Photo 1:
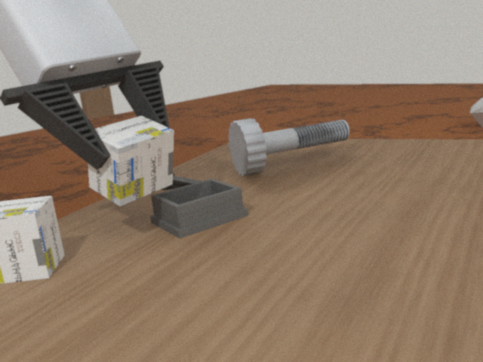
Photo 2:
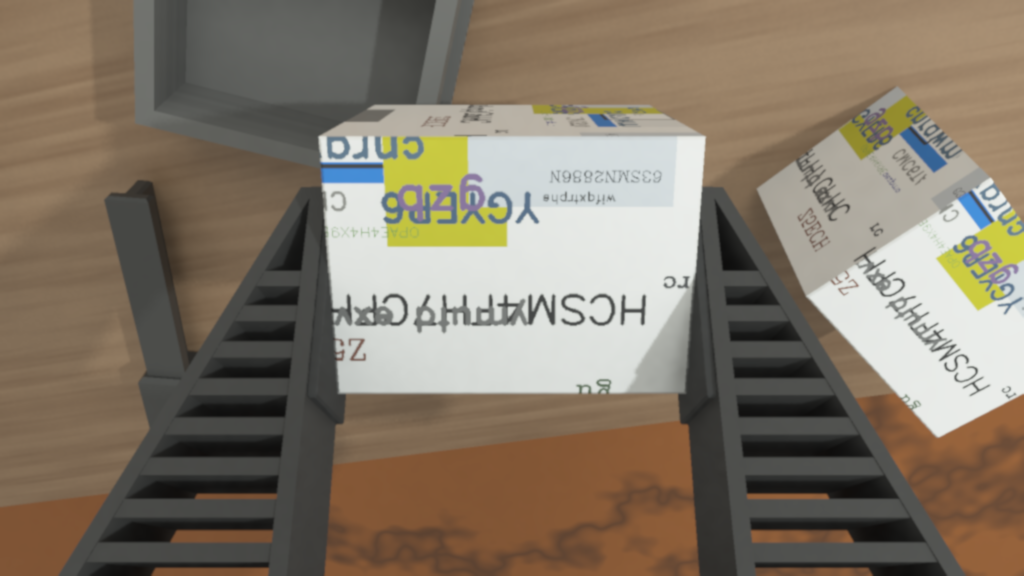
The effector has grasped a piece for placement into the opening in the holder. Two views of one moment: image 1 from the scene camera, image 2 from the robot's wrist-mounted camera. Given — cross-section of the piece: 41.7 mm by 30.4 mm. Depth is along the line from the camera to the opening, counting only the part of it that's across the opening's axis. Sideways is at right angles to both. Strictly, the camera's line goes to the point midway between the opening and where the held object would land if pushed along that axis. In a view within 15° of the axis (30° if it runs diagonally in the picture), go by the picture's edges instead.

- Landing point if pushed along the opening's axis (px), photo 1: (134, 203)
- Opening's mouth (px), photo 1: (195, 191)
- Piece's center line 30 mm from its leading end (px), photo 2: (512, 253)
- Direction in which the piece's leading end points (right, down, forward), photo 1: [-0.09, 0.88, 0.47]
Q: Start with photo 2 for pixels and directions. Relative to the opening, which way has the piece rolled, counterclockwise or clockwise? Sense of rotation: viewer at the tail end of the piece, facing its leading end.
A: Counterclockwise
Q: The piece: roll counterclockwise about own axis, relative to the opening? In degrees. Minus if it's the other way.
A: 15
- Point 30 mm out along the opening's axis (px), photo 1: (190, 147)
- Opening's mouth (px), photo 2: (288, 54)
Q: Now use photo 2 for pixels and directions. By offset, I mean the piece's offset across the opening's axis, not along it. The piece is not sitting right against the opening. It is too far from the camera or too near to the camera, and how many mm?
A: Too far from the camera, by 3 mm.
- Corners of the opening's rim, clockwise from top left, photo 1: (157, 195), (210, 180), (234, 188), (178, 204)
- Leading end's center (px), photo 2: (512, 202)
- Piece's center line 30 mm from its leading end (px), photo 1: (131, 143)
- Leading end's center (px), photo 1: (131, 186)
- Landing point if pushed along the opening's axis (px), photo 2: (515, 169)
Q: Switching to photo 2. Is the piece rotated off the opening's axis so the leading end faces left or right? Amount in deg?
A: Right, 4°
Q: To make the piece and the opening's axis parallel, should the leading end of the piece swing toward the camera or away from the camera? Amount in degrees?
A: Toward, 16°
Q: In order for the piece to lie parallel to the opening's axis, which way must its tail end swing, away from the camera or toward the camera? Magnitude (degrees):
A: Away, 16°
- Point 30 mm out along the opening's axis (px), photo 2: (224, 128)
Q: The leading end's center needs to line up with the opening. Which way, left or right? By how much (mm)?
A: Left, 41 mm
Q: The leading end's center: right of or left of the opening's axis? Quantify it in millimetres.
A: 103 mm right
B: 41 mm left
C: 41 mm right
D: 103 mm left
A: C
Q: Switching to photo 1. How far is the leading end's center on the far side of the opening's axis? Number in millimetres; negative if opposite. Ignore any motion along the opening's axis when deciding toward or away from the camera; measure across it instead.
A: -7
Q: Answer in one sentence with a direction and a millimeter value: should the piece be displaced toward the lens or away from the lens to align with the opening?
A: It should be displaced 7 mm away from the lens.
